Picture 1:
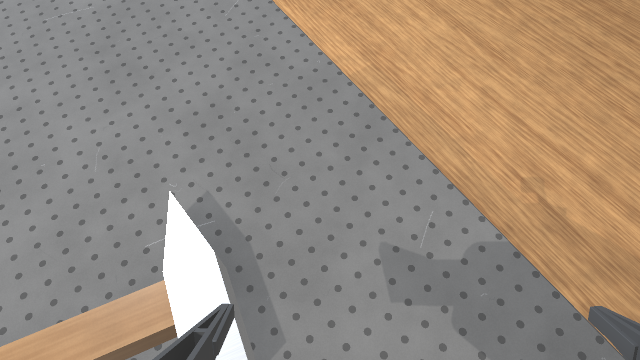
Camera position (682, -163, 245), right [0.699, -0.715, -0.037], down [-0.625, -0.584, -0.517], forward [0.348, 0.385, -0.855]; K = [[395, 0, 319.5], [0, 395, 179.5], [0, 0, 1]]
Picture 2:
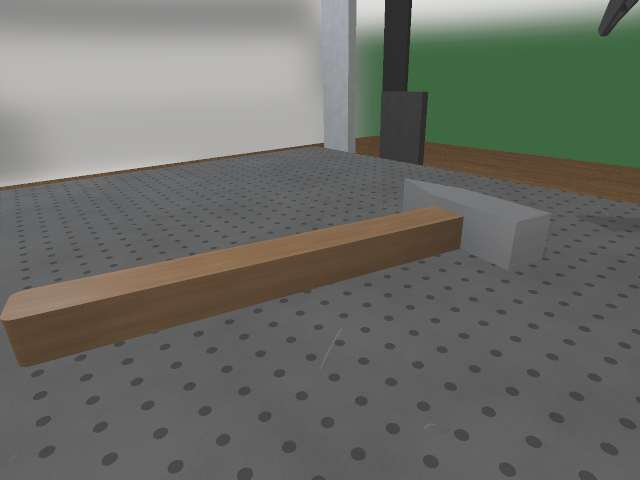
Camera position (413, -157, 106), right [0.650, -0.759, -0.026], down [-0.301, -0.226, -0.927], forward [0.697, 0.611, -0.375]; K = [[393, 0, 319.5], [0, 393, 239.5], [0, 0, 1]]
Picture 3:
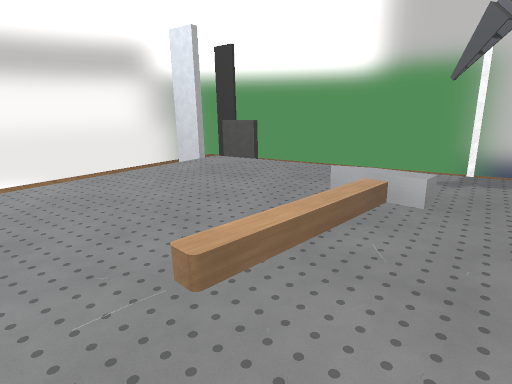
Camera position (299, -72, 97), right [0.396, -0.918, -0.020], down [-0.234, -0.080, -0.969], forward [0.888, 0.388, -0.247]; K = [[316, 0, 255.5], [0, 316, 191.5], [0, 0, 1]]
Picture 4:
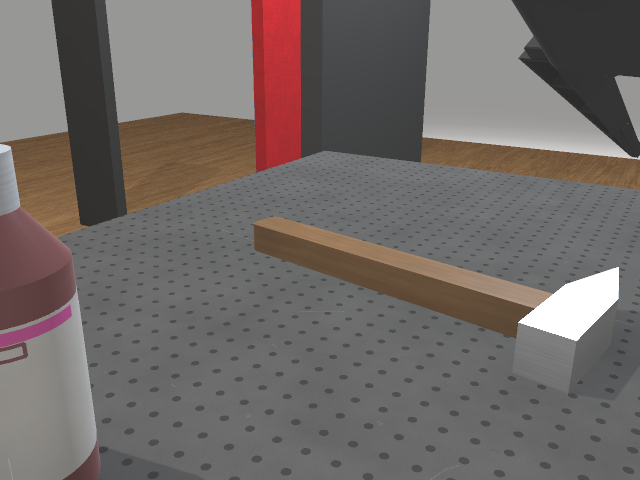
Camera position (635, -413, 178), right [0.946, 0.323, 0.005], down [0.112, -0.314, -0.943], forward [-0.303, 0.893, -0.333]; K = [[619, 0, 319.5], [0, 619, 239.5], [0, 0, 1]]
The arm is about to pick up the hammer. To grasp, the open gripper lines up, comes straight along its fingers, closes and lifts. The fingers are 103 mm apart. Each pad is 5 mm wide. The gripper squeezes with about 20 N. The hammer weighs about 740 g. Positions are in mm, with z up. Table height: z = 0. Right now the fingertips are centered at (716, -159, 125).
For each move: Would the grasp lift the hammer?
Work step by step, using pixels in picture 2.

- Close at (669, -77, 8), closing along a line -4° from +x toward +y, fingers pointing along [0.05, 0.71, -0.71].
Open fingertips: (442, 256) and (509, 214)
Their height above the table: 8 mm
Way in: clear.
The fingers overlap it by 33 mm from their tips.
Width at the pads: 37 mm
Once gripped, the pads press on it head-on.
Weight: about 740 g
Center of mass: (449, 224)
The pads can hold that.
Answer: Yes
